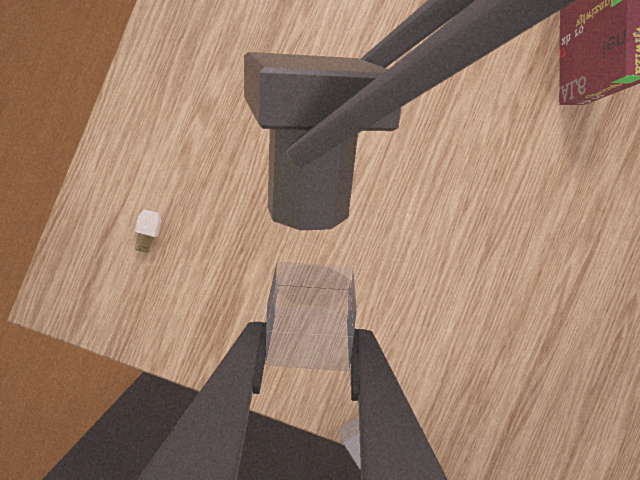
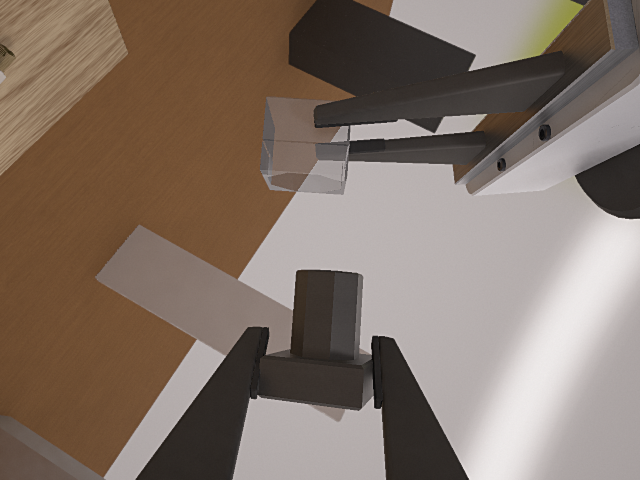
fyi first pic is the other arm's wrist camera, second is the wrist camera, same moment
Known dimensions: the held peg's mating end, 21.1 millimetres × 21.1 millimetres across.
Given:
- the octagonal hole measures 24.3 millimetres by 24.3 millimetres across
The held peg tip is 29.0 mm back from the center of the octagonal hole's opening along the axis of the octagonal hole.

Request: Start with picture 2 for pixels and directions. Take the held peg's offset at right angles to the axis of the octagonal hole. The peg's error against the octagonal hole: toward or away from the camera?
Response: Away
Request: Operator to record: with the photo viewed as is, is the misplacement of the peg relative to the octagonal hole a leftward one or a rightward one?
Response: Rightward
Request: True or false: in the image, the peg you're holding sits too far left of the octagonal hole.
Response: False
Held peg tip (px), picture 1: (307, 214)
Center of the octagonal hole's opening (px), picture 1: (313, 284)
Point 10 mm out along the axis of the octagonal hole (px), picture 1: (315, 257)
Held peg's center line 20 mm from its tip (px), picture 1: (312, 143)
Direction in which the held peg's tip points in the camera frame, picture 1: [-0.08, 0.89, 0.45]
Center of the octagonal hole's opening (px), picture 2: (305, 183)
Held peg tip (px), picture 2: (330, 272)
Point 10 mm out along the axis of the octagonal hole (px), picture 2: (303, 212)
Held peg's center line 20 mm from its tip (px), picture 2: (326, 332)
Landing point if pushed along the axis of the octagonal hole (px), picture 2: (335, 187)
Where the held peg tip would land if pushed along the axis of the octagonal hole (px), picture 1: (302, 301)
